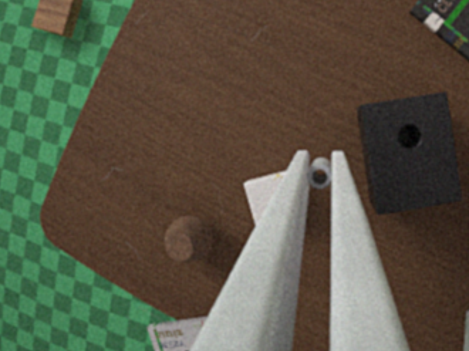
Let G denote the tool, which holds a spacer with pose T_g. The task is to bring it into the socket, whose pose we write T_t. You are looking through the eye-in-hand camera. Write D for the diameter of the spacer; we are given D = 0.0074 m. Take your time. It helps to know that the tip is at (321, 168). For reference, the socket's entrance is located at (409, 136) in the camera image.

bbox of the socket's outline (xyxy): [398, 124, 421, 148]
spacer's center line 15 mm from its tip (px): (320, 172)
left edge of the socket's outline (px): (398, 136)
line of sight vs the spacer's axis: 5°
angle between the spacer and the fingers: 14°
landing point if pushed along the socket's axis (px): (321, 166)
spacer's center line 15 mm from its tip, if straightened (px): (320, 171)
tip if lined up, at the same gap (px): (412, 136)
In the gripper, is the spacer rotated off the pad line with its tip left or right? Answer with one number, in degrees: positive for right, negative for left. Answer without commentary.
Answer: 0
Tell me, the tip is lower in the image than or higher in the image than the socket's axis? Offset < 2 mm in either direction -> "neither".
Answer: lower
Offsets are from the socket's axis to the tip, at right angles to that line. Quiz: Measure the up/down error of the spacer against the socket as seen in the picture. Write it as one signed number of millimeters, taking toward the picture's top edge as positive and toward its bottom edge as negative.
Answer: -11.0 mm
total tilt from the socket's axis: 1°
